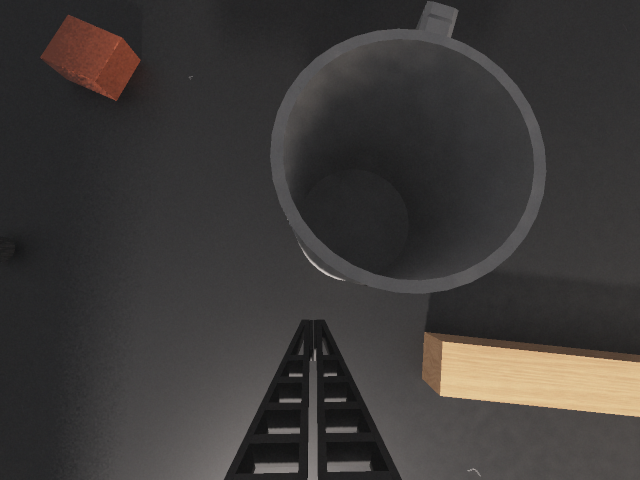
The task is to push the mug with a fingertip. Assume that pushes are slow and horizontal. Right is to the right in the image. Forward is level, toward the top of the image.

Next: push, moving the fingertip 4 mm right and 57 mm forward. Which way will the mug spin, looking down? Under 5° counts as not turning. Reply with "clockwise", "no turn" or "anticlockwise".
clockwise

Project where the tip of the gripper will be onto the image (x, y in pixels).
(322, 199)

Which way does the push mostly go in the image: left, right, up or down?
up

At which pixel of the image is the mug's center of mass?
(370, 194)
